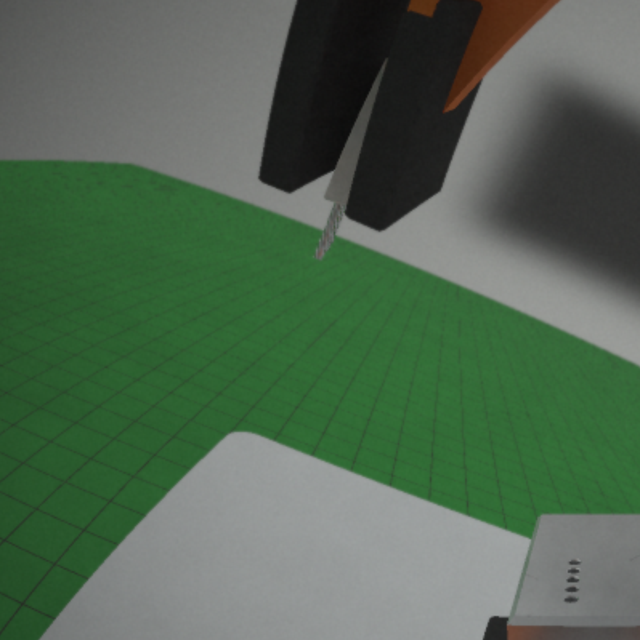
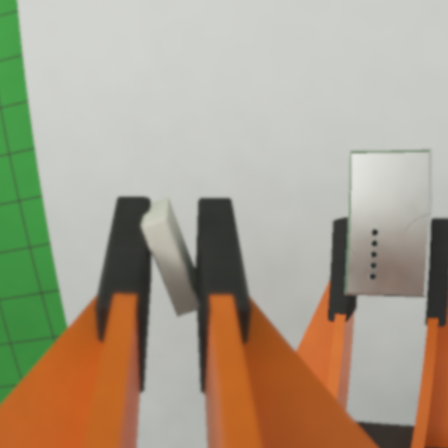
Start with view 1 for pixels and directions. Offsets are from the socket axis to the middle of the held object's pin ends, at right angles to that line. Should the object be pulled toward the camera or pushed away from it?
pulled
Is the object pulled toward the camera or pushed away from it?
pushed
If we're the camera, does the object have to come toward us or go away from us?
toward us
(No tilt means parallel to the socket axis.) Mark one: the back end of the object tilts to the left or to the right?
right
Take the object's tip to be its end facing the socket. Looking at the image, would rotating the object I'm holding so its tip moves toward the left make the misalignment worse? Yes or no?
Yes
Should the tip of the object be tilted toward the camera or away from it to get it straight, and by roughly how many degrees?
Toward the camera, 17°
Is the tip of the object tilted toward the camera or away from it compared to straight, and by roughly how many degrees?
Away from the camera, 17°
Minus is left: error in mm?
-27.8 mm
